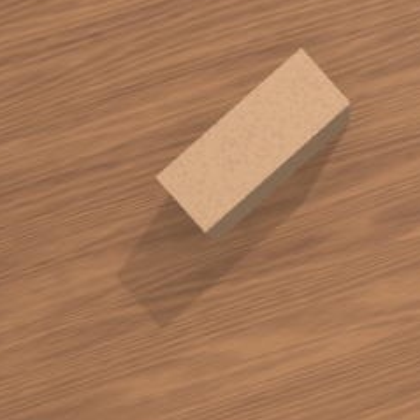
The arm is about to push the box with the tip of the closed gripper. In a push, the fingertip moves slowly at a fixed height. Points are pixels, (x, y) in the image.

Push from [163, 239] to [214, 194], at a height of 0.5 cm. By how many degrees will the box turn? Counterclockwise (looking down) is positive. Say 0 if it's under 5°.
0
